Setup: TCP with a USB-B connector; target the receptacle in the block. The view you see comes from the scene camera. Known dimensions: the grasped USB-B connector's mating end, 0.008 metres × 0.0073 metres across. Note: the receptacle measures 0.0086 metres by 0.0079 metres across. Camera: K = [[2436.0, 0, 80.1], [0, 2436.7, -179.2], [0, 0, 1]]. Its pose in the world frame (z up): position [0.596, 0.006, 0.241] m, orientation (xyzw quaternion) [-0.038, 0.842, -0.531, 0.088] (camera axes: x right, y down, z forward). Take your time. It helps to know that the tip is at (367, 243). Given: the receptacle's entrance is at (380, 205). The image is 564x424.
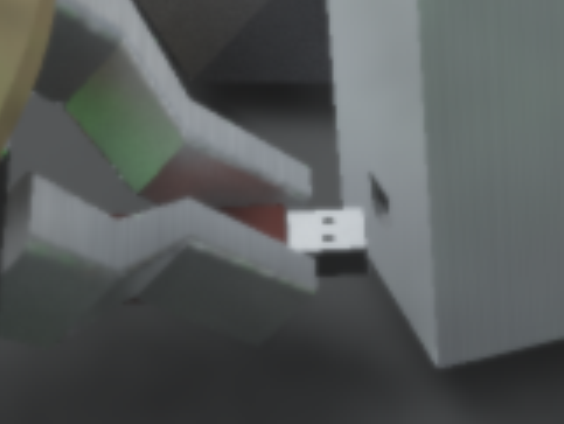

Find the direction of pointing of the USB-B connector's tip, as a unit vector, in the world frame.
[-0.99, -0.10, 0.01]
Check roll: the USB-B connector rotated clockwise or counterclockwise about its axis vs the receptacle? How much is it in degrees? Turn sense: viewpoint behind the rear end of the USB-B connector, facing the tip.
Hard to tell from this view: somewhere between 32° clockwise and 1° clockwise. A closer look or another angle would help.
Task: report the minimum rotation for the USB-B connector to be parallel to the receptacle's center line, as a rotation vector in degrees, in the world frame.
[0, 0, 17]
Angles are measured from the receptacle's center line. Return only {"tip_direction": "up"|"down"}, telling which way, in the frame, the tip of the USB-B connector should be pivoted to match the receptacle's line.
{"tip_direction": "up"}
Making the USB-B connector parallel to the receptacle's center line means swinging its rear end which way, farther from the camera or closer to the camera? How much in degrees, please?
14° closer
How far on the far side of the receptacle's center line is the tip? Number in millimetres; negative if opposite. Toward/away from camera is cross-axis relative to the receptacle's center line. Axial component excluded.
-6.0
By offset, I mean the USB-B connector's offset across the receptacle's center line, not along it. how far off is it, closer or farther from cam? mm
closer, 6.0 mm
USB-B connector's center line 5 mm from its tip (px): (334, 245)
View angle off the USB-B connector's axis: 90°
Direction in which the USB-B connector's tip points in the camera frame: [0.99, -0.08, -0.10]
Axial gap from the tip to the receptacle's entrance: 5.0 mm
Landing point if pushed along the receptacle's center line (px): (398, 236)
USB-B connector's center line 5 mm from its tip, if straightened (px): (336, 251)
